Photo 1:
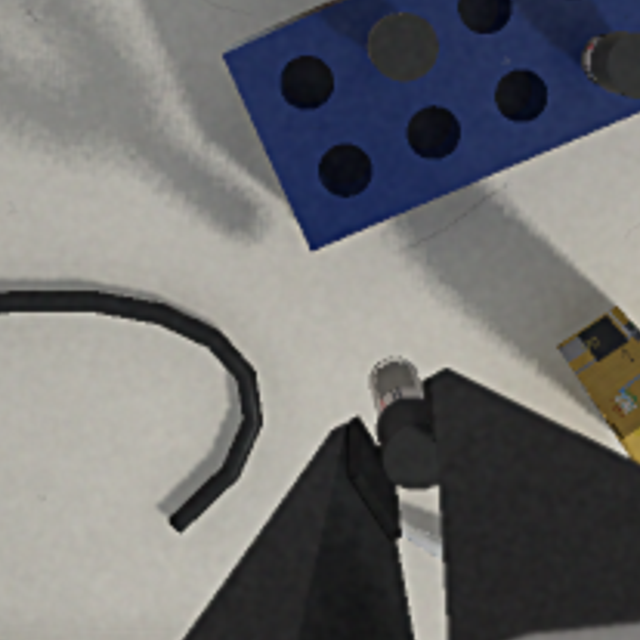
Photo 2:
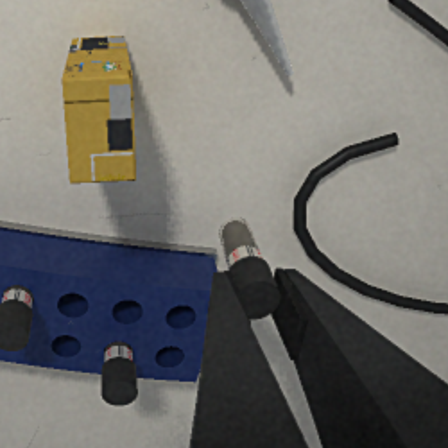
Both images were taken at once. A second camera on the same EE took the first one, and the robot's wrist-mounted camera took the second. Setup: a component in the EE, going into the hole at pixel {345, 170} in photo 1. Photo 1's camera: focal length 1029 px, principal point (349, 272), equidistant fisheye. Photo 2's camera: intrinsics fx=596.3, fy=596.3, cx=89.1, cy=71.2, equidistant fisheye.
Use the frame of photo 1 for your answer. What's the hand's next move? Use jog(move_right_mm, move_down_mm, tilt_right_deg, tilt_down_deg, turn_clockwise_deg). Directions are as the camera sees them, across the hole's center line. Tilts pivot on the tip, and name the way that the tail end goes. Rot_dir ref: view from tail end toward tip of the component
jog(-8.8, -37.9, -3, 1, 0)
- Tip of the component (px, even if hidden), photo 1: (393, 379)
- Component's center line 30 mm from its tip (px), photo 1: (413, 441)
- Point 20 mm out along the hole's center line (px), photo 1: (347, 188)
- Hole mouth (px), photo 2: (180, 317)
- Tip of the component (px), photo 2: (234, 230)
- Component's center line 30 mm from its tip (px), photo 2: (252, 286)
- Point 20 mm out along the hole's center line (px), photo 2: (188, 356)
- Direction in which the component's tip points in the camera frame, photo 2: [0.07, -0.22, 0.97]
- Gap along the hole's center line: 7.7 mm
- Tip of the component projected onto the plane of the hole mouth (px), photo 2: (229, 218)
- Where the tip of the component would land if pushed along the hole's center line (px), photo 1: (391, 365)
